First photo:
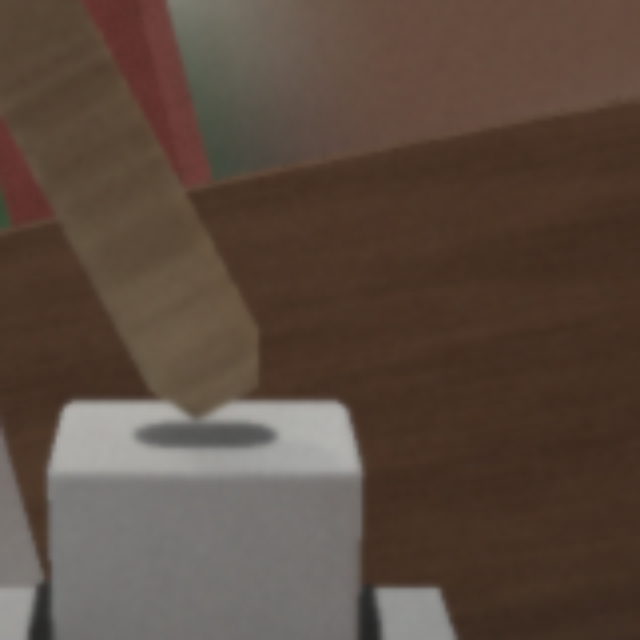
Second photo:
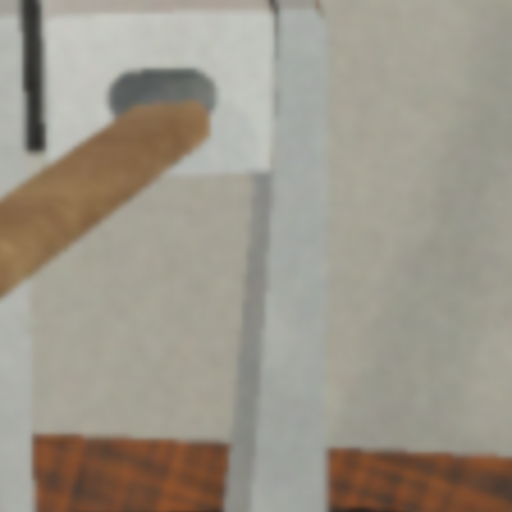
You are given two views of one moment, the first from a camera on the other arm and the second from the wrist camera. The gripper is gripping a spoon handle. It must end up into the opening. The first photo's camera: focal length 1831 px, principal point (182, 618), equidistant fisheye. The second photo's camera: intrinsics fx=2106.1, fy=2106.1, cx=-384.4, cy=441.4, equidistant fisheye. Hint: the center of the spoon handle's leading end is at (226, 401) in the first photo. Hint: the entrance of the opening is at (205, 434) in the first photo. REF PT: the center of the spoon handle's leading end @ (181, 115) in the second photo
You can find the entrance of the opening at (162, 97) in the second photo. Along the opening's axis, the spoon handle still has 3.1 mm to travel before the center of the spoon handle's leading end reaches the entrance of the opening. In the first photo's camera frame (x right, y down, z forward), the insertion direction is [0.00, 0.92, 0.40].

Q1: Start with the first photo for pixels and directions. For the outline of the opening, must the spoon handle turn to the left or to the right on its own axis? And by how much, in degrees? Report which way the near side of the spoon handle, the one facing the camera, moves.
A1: 13° left
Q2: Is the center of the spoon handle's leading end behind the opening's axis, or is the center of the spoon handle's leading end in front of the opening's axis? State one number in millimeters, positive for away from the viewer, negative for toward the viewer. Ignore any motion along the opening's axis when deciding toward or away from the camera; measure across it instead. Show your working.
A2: The first photo: leading end at (226, 401), opening at (205, 434)
The second photo: leading end at (181, 115), opening at (162, 97)
Let g be the gap along the axis, d the offset away from the first photo's camera, and s the offset to the right in the first photo
s ≈ 1.8 mm
In the first photo it looks 2.8 mm out along the axis: 0.95 g + 0.31 d = 2.8
In the second photo it looks 2.3 mm out along the axis: 0.44 g - 0.88 d + 0.17 s = 2.3
Solving: g = 3.2 mm, d = -0.7 mm
Final answer: -0.7
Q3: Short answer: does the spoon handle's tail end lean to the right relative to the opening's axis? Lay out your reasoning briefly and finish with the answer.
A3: Leading end at (226, 401)
30 mm back along its center line: (56, 85)
If it were straight, that would be at (227, 43)
The difference has a component of 173.2 px to the left
At about 12.31 px/mm, that's 173.2 / 12.31 = 14.1 mm
Its tail end leans asin(14.1 / 30) = 28° that way, so its leading end points to the right
Final answer: no
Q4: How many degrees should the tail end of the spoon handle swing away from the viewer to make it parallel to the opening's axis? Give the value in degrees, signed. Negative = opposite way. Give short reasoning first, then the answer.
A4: If it were straight, the spoon handle would be seen about 73° from end-on
It's seen about 82° from end-on
Its tail end leans 82 - 73 = 9° away from the viewer, so its leading end points toward the viewer
Final answer: -9
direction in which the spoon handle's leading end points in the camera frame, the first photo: [0.47, 0.85, 0.23]
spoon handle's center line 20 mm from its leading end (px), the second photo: (106, 169)
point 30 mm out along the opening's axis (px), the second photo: (188, 228)
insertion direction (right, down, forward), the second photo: [0.14, -0.57, 0.81]
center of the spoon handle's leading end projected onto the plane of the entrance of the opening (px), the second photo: (178, 102)
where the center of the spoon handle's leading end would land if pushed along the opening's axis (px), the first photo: (226, 437)
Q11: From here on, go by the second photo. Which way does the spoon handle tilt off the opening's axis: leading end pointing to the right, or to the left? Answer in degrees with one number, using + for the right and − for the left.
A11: +26
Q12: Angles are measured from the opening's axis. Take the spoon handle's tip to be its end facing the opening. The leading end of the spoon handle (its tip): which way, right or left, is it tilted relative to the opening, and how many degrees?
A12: Right, 26°
